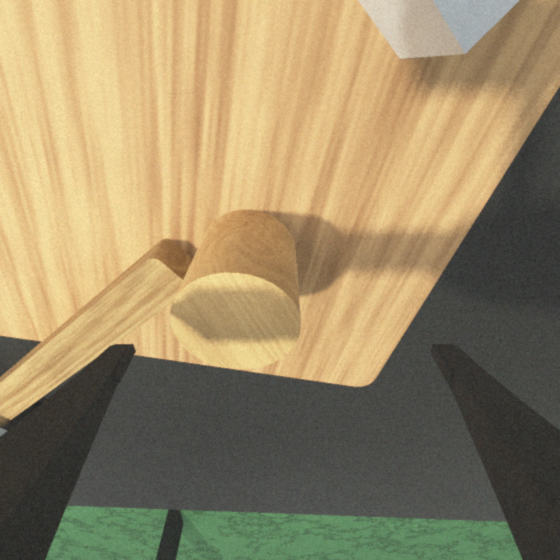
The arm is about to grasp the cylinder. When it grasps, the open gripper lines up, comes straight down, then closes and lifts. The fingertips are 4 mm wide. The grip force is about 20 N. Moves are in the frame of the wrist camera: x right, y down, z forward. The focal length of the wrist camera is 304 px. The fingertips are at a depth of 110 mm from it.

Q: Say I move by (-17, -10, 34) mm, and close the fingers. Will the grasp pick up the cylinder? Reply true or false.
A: true

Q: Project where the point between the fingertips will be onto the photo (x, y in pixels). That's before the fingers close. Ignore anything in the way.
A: (245, 310)
